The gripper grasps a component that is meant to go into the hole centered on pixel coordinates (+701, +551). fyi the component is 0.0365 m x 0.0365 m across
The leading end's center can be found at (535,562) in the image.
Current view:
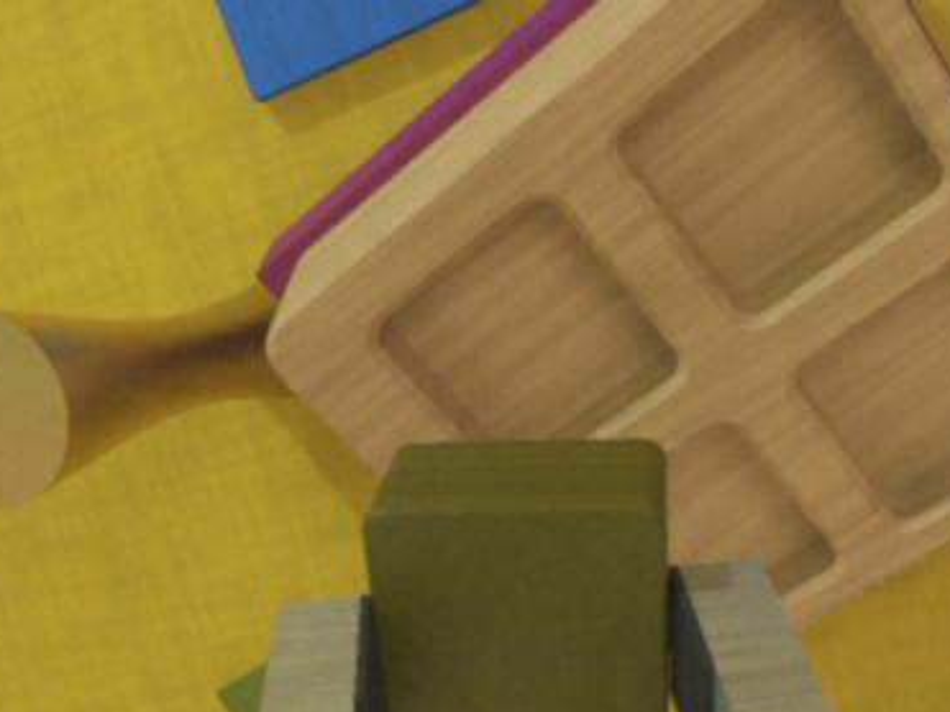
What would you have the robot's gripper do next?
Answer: Swing the component's tail end 4° right and 6° away from the camera, pivoting on its leading end. Roll it 35° counterclockwise, as seen from its tail end. Shift the component 26 mm right and 32 mm away from the camera. Then guide it straight in.

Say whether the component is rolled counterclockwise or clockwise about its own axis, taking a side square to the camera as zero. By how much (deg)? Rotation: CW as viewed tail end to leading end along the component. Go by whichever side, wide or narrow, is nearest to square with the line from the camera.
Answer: counterclockwise, 13°
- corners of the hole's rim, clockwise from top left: (555,538), (728,420), (845,565), (676,667)
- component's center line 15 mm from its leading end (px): (524,616)
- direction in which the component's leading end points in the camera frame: [0.09, -0.49, 0.87]
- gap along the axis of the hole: 48 mm
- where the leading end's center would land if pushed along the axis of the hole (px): (538,403)
